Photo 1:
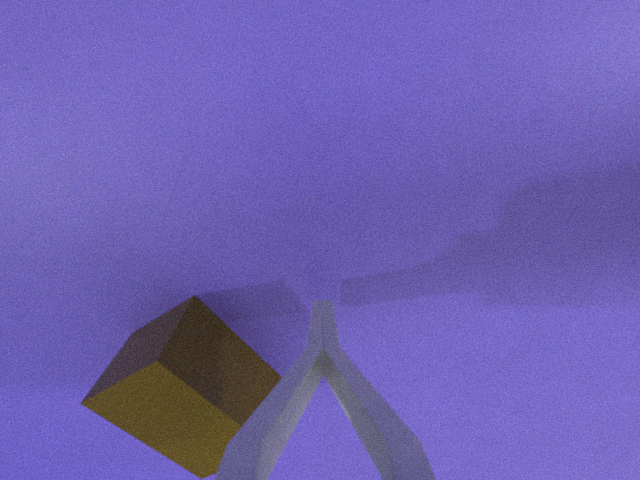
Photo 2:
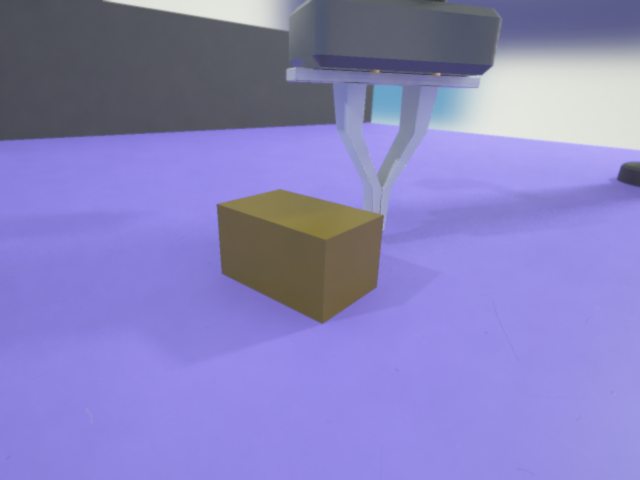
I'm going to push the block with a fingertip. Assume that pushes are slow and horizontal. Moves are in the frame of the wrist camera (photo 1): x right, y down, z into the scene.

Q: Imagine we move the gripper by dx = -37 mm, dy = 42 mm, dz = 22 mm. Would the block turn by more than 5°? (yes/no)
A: yes
